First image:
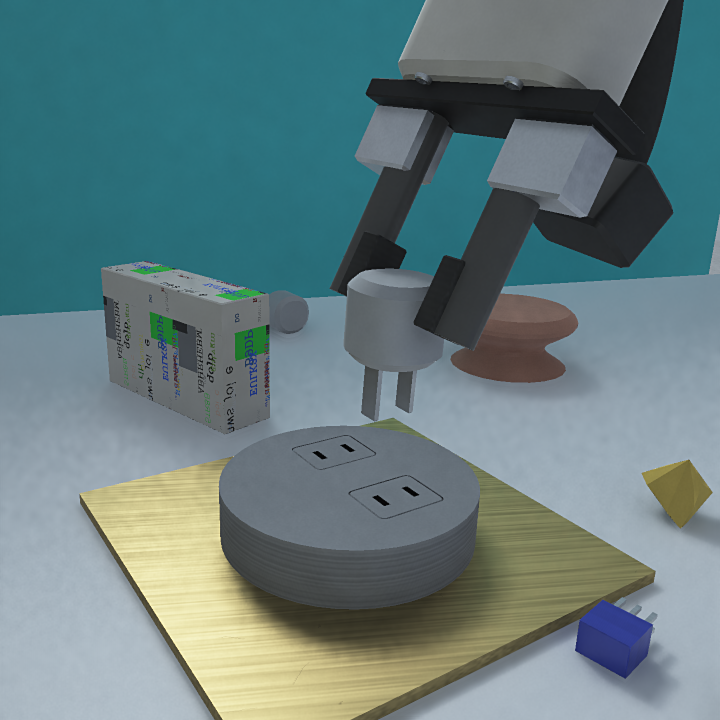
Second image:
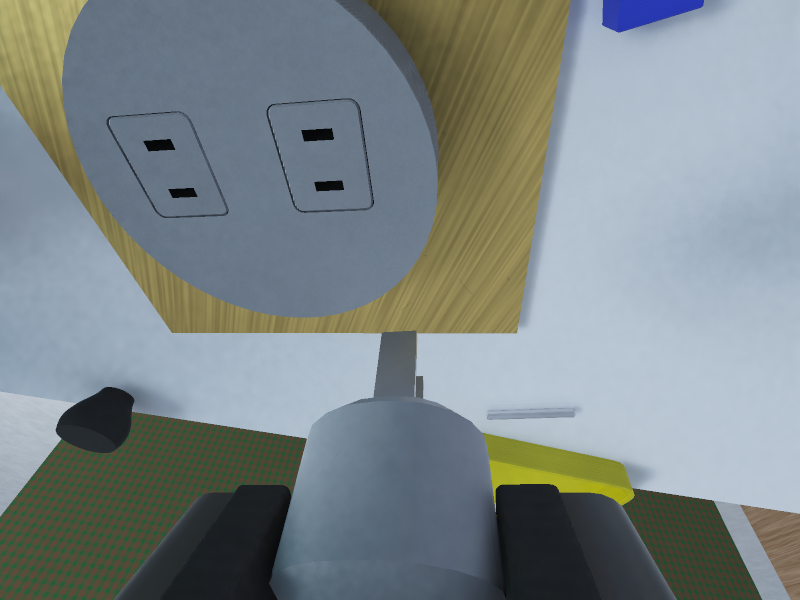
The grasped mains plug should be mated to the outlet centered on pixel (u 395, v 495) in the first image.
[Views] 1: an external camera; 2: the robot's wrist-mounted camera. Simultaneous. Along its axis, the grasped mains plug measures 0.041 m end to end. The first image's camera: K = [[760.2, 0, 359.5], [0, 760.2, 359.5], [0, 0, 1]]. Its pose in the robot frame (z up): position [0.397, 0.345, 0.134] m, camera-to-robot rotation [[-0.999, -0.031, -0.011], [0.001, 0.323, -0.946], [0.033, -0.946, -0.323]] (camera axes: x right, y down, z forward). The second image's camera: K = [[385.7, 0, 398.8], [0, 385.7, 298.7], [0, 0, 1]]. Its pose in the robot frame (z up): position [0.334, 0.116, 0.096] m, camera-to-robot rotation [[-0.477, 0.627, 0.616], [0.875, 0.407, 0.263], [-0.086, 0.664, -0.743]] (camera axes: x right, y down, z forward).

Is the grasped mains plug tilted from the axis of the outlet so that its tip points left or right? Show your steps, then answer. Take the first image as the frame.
Tip at (386, 413)
30 mm back along its center line: (396, 314)
If it were straight, that would be at (391, 314)
The difference has a component of 4.7 px right
At about 3.59 px/mm, that's 4.7 / 3.59 = 1.3 mm
Its tail end leans asin(1.3 / 30) = 2° that way, so its tip points left
So: left

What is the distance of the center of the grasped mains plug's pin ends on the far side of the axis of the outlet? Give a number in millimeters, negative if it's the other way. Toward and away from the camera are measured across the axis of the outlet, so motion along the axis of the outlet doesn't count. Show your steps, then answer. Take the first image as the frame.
The first image: tip at (386, 413), outlet at (395, 495)
The second image: tip at (404, 356), outlet at (323, 161)
Let g be the gap along the axis, d the offset away from the first image's camera, and s the offset to the right in the first image
s ≈ -4.2 mm
In the first image it looks 23.4 mm out along the axis: 0.88 g + 0.48 d = 23.4
In the second image it looks 30.3 mm across the axis (right is positive): -1.0 d - 0.05 s = 30.3
Solving: g = 43.0 mm, d = -30.1 mm
So: -30.1

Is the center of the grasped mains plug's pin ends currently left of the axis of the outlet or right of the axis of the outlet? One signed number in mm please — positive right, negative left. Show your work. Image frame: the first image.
Tip at (386, 413), outlet at (395, 495)
Gap along the axis ≈ 43.3 mm
Pushed straight in, it lands at (380, 542)
Its miss has a component of 12.7 px left
Scale that way ≈ 3.05 px/mm
Offset = 12.7 / 3.05 = 4.2 mm
So: -4.2

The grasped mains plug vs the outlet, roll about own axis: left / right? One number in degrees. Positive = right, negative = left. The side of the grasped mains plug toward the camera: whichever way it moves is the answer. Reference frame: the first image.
+3

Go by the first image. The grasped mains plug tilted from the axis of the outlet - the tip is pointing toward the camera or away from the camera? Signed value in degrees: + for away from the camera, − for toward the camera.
0

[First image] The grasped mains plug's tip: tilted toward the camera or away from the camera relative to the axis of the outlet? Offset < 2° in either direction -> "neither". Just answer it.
neither
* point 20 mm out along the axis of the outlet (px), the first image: (398, 443)
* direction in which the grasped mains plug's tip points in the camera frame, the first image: [-0.08, 0.94, 0.33]
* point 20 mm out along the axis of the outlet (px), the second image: (301, 200)
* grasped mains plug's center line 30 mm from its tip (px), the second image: (393, 527)
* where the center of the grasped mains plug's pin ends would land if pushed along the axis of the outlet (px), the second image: (416, 234)

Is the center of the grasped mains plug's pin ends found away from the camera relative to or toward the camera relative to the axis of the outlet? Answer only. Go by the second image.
away

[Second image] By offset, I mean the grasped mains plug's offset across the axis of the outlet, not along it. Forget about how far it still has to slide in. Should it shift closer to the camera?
Yes

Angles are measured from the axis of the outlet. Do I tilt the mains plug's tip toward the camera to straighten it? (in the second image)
Yes.

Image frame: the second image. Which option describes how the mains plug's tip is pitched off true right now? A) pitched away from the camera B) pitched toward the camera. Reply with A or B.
A
